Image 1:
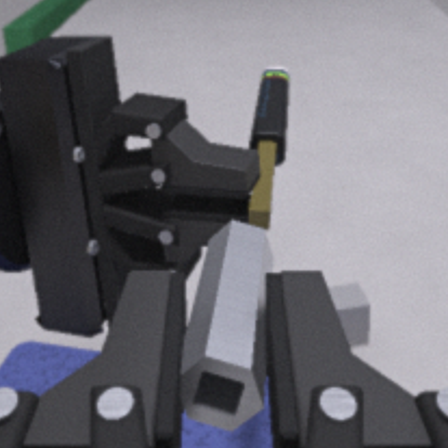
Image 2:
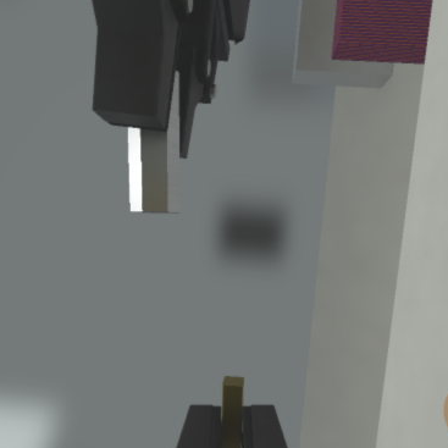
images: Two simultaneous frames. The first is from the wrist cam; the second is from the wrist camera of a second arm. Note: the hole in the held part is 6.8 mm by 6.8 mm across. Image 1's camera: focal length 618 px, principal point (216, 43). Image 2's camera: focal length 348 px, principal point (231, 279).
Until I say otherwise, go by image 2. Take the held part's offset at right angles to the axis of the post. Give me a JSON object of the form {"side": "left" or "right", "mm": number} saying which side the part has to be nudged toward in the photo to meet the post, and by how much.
{"side": "right", "mm": 23.5}
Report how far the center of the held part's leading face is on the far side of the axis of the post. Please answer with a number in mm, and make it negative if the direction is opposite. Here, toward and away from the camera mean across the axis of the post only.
+3.7
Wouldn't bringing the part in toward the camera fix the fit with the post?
Yes
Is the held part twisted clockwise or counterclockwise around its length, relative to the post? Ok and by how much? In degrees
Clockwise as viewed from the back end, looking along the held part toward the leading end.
Clockwise, 13°
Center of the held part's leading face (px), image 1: (241, 248)
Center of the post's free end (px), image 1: (259, 220)
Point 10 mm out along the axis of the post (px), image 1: (257, 239)
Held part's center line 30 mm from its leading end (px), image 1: (224, 354)
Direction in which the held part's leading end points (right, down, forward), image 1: [0.13, -0.25, 0.96]
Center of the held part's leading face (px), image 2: (155, 212)
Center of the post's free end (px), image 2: (233, 381)
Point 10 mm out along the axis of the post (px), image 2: (234, 350)
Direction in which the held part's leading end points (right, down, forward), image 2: [-0.02, 0.98, 0.18]
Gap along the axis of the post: 51.4 mm
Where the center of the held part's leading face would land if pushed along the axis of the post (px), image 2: (158, 377)
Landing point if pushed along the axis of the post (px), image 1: (257, 146)
